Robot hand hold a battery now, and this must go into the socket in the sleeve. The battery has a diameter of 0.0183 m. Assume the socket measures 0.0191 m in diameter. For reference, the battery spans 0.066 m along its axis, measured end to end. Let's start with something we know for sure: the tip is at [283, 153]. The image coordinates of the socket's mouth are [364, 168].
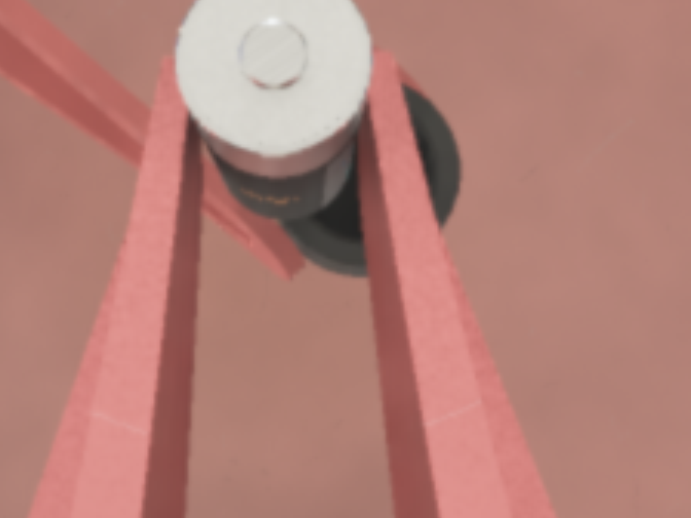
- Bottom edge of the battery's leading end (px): [283, 220]
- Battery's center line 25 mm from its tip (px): [280, 124]
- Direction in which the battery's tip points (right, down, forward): [0.01, 0.22, 0.97]
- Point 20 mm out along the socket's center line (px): [370, 147]
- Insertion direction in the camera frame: [0.01, 0.23, 0.97]
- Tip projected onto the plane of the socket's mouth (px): [284, 154]
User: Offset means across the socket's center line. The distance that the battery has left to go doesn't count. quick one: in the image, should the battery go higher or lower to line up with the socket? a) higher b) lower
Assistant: b
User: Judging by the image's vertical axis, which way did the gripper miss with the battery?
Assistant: Up
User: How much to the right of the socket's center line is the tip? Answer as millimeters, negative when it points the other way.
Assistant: -11.1
